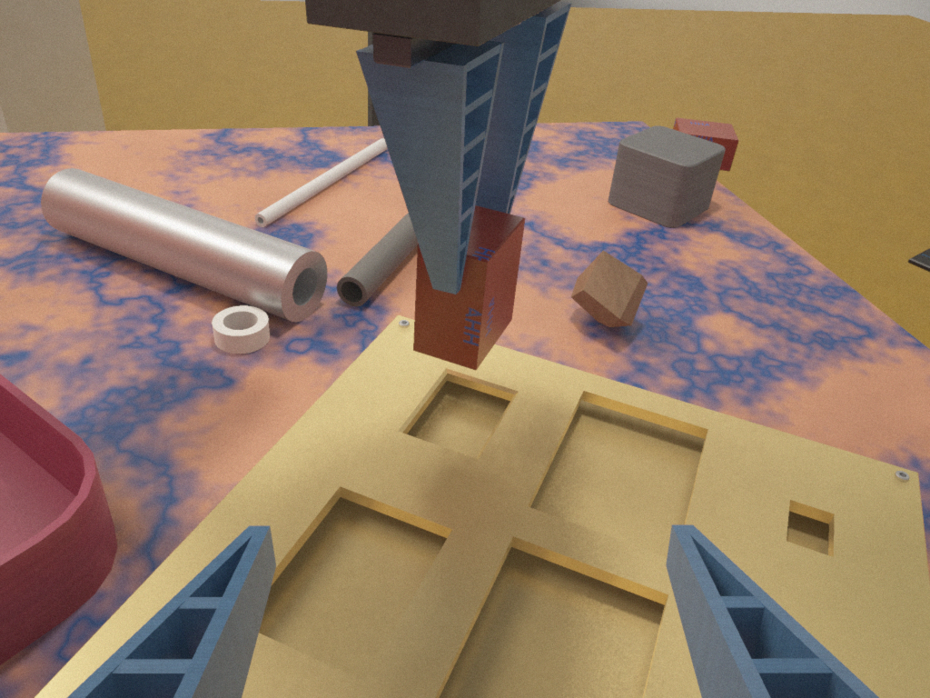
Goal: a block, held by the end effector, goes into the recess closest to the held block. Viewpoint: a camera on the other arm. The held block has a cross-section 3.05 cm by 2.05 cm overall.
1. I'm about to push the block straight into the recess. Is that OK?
Yes. It's lined up and straight, so slide it straight in.
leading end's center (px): [464, 335]
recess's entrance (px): [460, 410]
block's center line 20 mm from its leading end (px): [469, 280]
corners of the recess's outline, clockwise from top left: [447, 370], [514, 392], [476, 456], [402, 430]
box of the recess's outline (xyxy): [402, 370, 514, 456]
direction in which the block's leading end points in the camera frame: [-0.07, 0.81, 0.58]
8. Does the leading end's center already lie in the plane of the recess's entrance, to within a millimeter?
no
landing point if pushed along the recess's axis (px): [457, 407]
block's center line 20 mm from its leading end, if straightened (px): [469, 280]
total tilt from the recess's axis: 0.0°
